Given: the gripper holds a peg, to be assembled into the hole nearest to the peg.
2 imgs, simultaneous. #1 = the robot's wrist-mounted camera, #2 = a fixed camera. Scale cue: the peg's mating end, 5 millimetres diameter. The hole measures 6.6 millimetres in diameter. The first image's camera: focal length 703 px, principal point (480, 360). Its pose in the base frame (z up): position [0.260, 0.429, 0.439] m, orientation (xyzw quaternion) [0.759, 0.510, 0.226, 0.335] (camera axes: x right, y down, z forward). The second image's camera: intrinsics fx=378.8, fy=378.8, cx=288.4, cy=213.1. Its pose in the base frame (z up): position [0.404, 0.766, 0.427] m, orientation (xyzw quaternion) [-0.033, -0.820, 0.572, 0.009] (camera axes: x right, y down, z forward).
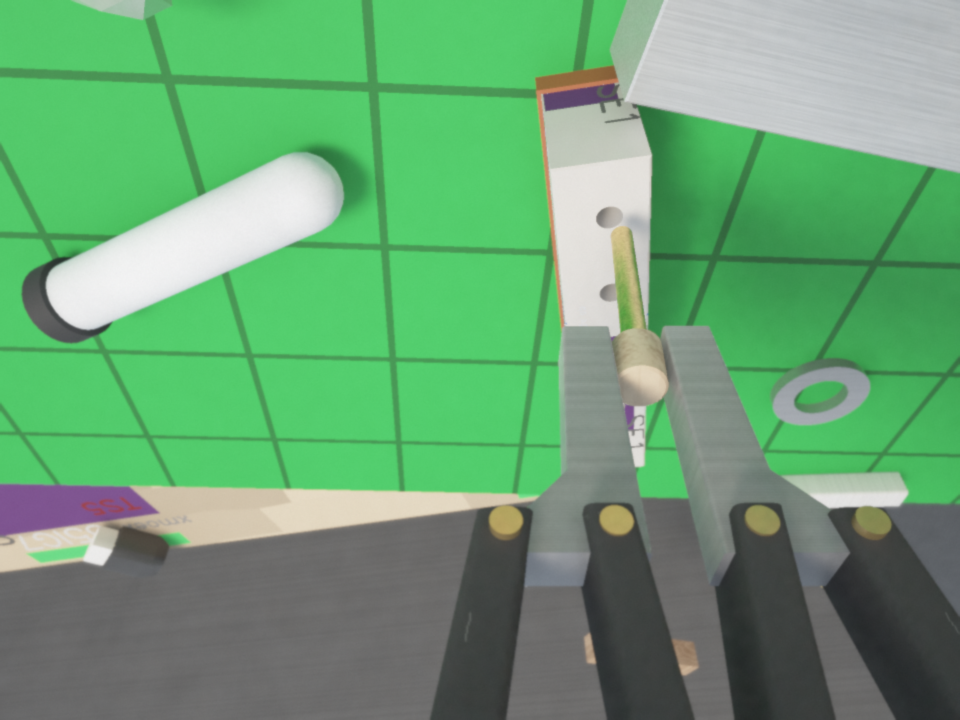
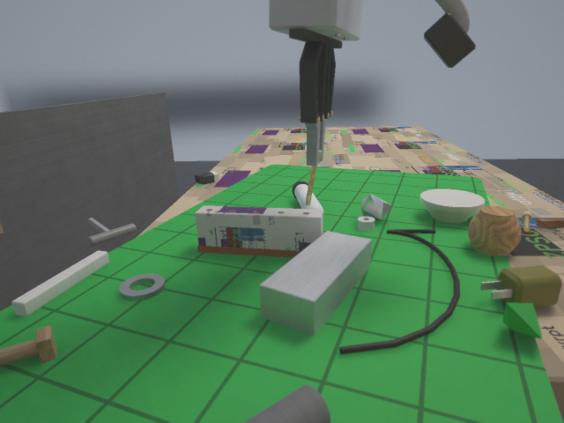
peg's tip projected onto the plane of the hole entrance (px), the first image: (616, 211)
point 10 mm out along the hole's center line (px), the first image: (614, 243)
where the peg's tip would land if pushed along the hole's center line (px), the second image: (307, 214)
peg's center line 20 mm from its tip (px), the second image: (310, 184)
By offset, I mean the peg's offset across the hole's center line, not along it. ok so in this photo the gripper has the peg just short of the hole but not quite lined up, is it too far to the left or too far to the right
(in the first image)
too far to the right
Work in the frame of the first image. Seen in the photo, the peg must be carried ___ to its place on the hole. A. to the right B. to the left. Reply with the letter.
B
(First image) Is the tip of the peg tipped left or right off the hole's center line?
right
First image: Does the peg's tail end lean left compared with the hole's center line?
yes
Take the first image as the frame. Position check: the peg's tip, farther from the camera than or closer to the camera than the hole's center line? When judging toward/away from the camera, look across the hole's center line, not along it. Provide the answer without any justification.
closer
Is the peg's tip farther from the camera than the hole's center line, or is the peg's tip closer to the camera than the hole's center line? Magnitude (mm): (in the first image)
1.4 mm closer
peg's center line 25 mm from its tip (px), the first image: (629, 296)
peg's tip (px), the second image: (307, 204)
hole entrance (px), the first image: (609, 217)
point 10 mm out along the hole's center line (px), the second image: (306, 203)
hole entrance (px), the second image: (306, 213)
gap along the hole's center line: 9.5 mm
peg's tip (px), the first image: (621, 235)
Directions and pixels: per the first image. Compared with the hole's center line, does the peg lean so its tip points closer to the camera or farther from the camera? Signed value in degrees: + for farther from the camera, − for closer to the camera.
10
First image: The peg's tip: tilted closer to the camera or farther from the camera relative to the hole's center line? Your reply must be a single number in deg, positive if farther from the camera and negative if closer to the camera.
10
